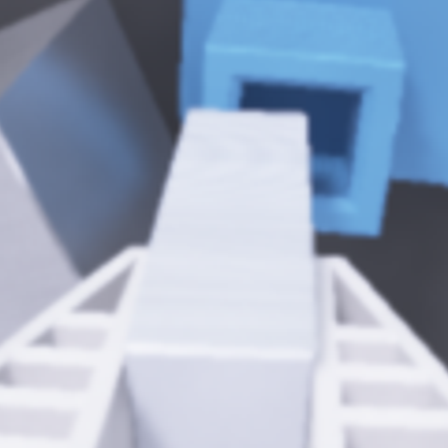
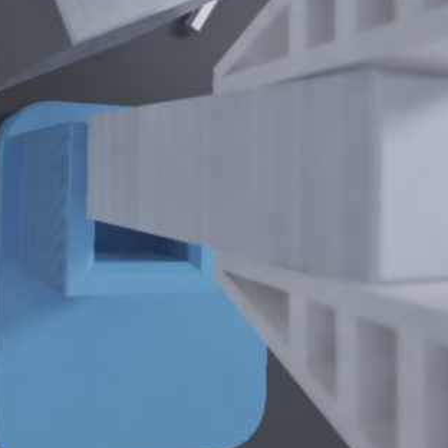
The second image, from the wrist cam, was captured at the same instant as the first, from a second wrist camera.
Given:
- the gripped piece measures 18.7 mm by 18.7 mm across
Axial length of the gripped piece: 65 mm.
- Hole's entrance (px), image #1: [296, 146]
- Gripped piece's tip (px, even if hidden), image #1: [245, 163]
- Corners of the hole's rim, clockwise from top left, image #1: [240, 85], [363, 96], [348, 203], [233, 194]
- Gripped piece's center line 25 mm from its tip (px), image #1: [237, 235]
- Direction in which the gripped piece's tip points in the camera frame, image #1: [-0.05, -0.58, 0.81]
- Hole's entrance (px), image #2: [147, 210]
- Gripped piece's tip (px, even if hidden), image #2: [132, 166]
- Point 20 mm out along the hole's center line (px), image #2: [204, 217]
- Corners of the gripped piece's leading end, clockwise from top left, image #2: [90, 118], [174, 121], [173, 212], [88, 214]
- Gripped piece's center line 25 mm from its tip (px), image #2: [208, 169]
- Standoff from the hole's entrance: 1 mm
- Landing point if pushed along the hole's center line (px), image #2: [131, 166]
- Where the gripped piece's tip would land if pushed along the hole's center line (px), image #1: [245, 161]
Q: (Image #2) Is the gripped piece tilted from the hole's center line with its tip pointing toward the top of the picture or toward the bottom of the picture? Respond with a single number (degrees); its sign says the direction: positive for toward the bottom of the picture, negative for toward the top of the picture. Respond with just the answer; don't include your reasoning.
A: -1.4
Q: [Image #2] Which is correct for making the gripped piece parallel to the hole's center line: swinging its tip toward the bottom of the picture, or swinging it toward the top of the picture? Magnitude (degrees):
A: 1.4° down
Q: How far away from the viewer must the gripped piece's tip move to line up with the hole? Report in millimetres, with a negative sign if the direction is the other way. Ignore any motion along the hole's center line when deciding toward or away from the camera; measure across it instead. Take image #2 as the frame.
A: 4
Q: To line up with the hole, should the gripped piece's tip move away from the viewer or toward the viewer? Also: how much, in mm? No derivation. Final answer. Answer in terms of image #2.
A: 4 mm away
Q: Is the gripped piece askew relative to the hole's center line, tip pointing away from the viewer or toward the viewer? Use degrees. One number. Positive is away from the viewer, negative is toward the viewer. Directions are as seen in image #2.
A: -1.5
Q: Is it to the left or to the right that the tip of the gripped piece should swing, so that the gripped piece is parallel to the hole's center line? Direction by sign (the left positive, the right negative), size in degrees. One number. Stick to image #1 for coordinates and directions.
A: -1.4
